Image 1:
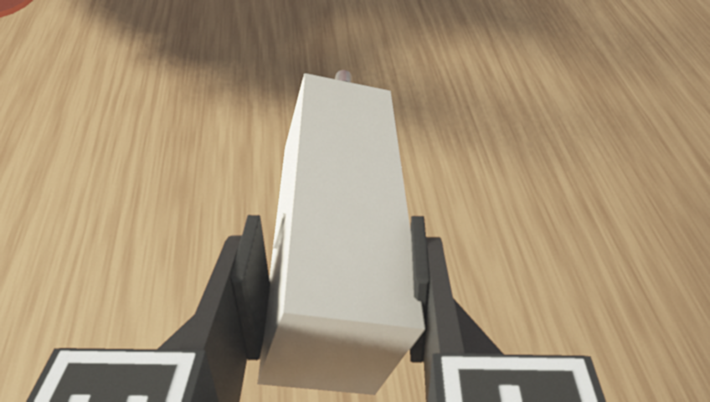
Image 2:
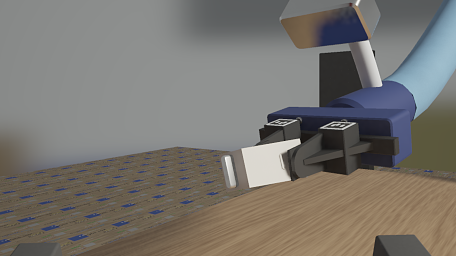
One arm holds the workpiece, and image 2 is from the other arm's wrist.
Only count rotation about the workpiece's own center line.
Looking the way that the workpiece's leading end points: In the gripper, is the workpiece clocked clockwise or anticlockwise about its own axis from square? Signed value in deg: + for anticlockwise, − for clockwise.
-16.7
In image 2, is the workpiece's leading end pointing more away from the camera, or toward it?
Toward
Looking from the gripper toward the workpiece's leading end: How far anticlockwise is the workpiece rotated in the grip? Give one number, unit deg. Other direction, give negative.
-16.7
